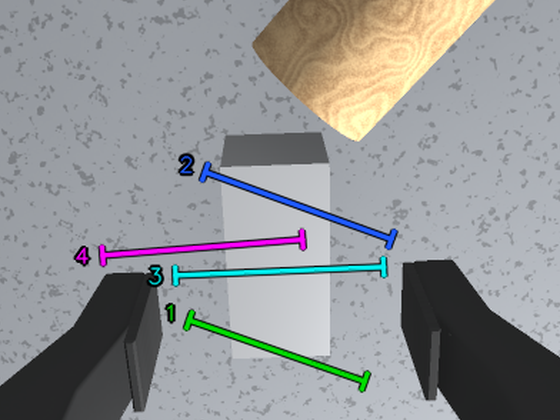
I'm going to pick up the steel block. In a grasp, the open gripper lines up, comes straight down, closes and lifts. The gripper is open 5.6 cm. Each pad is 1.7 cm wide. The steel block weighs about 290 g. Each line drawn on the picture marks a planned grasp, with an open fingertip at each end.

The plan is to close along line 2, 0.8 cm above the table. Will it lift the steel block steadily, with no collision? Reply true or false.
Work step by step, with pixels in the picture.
Open fingertips: (205, 172) and (391, 239)
Way in: clear.
The fingers overlap it by 1.7 cm from their tips.
Width at the pads: 3.2 cm
Once gripped, the pads press on it head-on.
Weight: about 290 g
Center of mass: (277, 244), 1.2 cm horizontally from the middle of where it's gripped
The pads can hold that.
Answer: true
